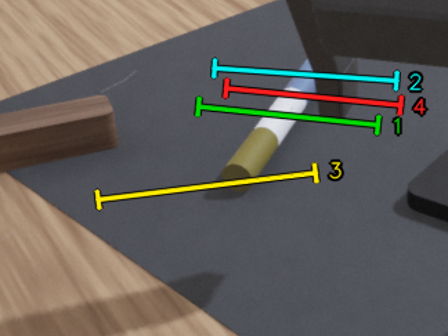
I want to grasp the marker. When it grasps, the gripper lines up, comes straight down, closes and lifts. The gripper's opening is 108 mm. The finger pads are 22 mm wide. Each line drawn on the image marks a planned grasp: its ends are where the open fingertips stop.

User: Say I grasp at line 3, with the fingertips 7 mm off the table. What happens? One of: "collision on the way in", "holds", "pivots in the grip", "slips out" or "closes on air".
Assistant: slips out
